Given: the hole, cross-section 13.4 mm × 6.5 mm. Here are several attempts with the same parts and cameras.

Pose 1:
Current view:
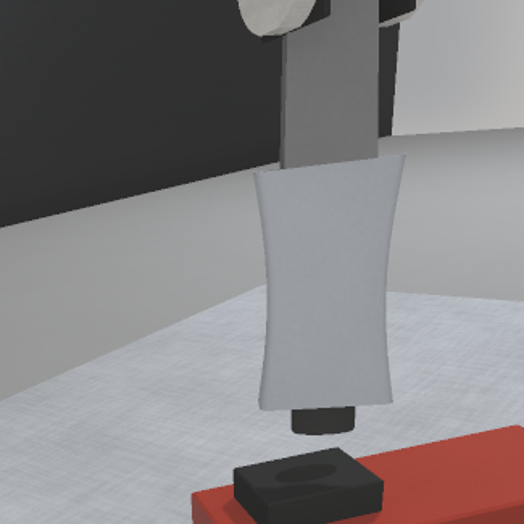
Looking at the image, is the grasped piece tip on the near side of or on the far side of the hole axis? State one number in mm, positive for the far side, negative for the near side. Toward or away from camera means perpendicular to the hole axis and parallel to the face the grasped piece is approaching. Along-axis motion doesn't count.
-0.2
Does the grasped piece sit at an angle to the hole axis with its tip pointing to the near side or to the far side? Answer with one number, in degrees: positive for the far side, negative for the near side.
-4
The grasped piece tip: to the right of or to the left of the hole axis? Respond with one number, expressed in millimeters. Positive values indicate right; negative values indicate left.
2.9
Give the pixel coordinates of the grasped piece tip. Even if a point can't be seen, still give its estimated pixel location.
(322, 430)

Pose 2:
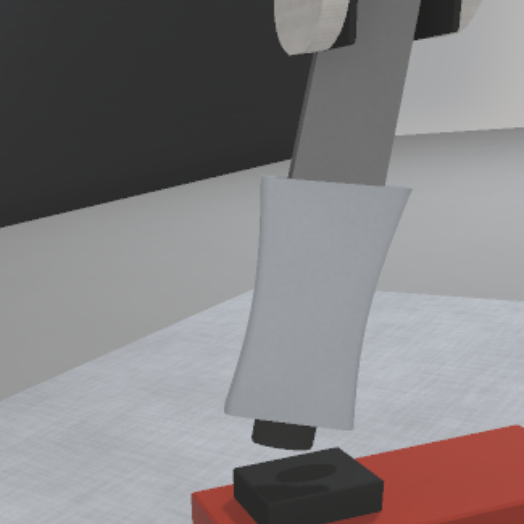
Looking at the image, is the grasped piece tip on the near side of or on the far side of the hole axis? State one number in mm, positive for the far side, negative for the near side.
-2.4
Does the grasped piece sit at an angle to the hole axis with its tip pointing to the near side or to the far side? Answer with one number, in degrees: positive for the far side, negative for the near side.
-4
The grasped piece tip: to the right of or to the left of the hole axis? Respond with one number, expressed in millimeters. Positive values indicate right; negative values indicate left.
-4.8
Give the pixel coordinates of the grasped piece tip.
(281, 444)

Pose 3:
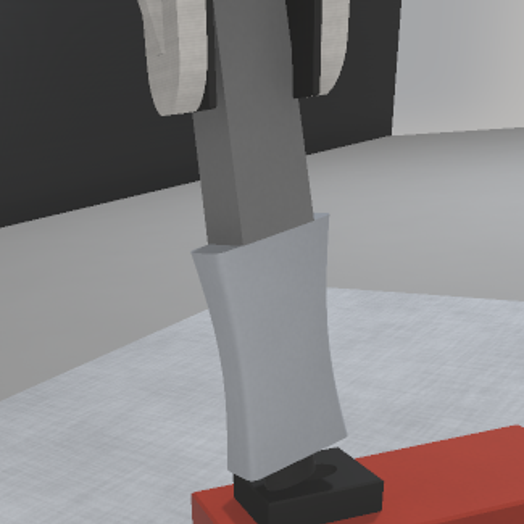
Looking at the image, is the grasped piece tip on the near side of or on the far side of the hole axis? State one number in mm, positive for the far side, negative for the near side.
-4.1
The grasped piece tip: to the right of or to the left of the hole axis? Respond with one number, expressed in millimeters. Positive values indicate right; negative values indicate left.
-2.8
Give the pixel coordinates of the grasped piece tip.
(291, 479)

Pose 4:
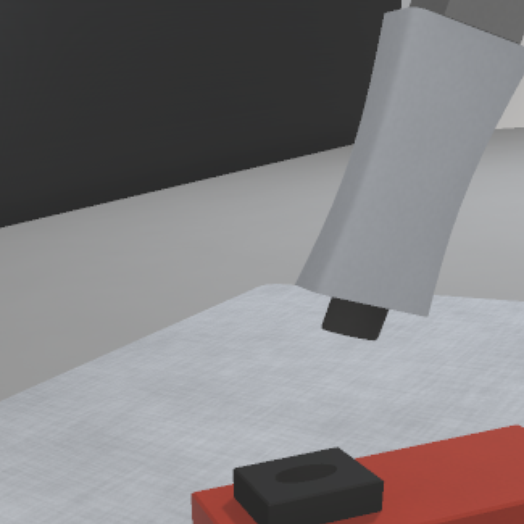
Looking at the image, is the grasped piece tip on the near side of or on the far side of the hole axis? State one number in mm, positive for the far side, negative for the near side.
-0.1
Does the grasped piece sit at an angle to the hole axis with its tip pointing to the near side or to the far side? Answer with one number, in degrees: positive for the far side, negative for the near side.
-10
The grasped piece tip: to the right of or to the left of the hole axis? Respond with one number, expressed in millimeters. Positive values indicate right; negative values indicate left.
6.7
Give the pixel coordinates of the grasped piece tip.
(349, 334)

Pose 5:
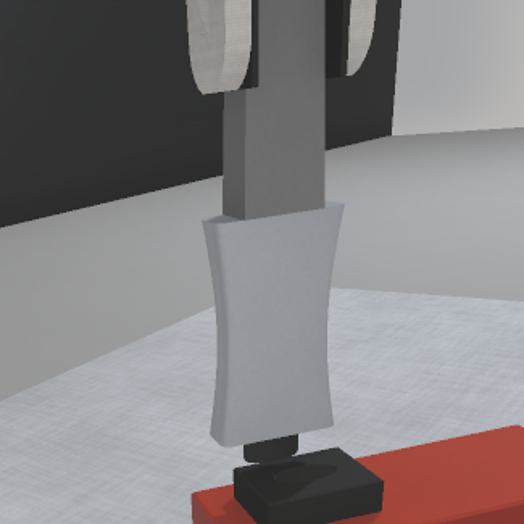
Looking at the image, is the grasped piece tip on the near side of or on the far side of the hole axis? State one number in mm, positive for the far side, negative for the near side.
2.6
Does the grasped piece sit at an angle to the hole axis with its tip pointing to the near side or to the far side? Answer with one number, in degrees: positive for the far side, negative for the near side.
0
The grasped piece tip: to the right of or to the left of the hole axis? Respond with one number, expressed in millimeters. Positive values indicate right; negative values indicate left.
-6.8
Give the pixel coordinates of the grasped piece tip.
(271, 456)
